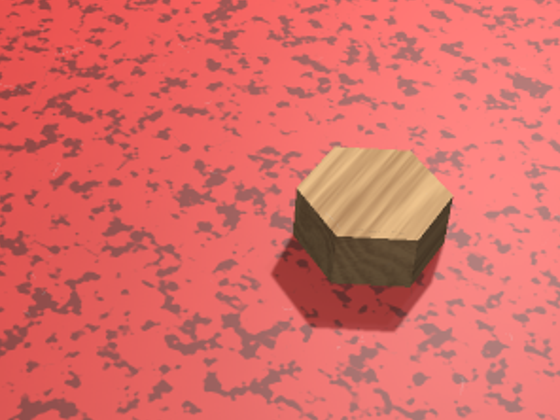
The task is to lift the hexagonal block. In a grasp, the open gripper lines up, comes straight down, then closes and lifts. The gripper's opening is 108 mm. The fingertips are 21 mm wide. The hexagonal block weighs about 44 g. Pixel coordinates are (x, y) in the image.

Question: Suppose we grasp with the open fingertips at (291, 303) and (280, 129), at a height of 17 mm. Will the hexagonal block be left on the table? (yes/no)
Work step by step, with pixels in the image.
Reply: Way in: clear.
The fingers overlap it by 10 mm from their tips.
They meet a corner or a slope.
That's too steep for friction to hold.
Answer: yes
